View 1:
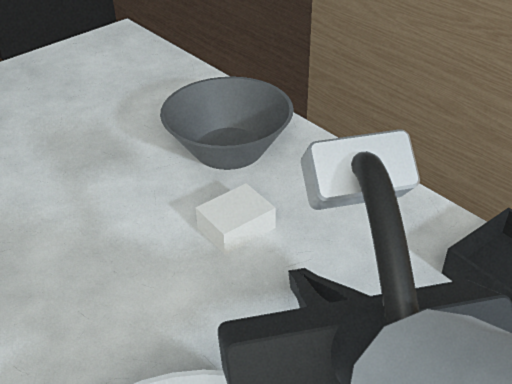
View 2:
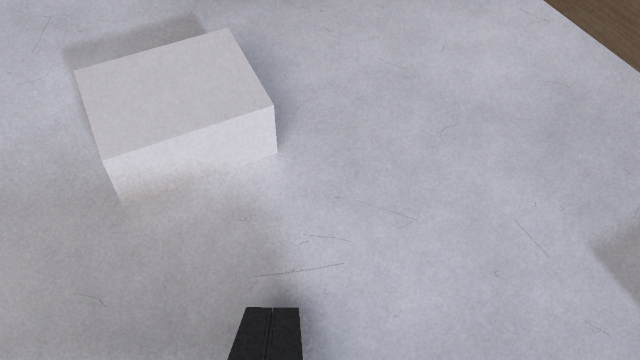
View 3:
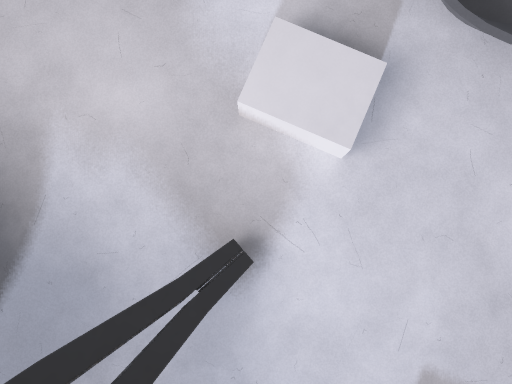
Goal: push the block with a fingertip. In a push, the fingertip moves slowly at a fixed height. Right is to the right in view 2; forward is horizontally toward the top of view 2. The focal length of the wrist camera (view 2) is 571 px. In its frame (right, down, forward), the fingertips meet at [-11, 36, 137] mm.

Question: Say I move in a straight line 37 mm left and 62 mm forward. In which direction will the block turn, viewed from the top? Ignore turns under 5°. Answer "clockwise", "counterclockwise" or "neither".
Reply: clockwise
